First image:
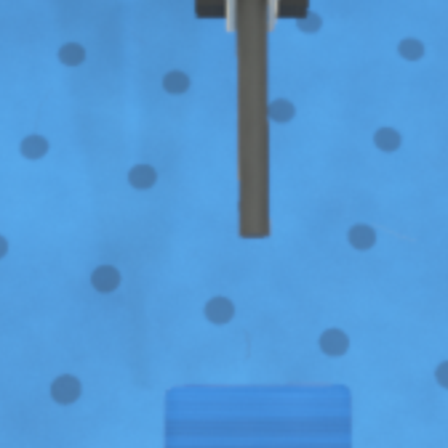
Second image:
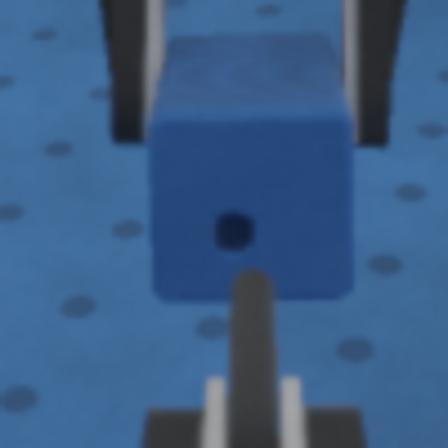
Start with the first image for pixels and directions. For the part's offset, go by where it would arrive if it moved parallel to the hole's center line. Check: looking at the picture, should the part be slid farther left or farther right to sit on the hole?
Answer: Farther right
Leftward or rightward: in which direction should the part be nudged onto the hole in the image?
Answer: Rightward
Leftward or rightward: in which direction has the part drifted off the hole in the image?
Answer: Leftward
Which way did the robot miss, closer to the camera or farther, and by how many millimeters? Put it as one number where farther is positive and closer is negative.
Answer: -2.2 mm
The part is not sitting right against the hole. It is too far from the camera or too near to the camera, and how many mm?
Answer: Too near to the camera, by 2.2 mm.
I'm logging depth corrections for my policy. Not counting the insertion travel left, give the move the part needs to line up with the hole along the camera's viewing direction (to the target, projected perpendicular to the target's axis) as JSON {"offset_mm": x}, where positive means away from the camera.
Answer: {"offset_mm": 2.2}
